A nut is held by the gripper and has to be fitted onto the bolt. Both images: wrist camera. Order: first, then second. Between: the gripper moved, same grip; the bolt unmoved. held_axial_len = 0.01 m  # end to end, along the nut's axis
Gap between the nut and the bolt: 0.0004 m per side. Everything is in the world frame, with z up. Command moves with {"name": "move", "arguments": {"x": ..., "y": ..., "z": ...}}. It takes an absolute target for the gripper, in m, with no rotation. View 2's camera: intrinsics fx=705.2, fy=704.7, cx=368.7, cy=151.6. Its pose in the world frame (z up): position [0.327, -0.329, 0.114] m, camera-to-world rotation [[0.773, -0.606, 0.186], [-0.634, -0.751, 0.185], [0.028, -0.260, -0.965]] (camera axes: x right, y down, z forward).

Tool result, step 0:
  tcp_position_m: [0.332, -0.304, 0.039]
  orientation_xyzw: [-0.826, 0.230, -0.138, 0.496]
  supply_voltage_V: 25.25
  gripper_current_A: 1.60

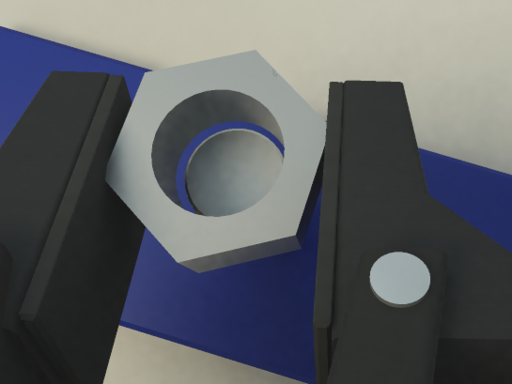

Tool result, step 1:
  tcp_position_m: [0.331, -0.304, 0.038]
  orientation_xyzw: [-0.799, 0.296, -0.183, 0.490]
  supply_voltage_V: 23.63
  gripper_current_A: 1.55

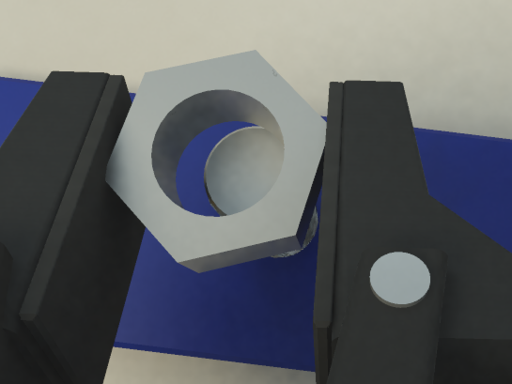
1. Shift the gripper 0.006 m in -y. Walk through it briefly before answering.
Now at [0.331, -0.304, 0.038]
Move by [0.000, -0.006, 0.000]
x: 0.331 + 0.000 = 0.331
y: -0.304 - 0.006 = -0.310
z: 0.038 + 0.000 = 0.038
So: {"name": "move", "arguments": {"x": 0.331, "y": -0.310, "z": 0.038}}

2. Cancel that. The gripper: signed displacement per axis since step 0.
[-0.001, 0.000, -0.001]
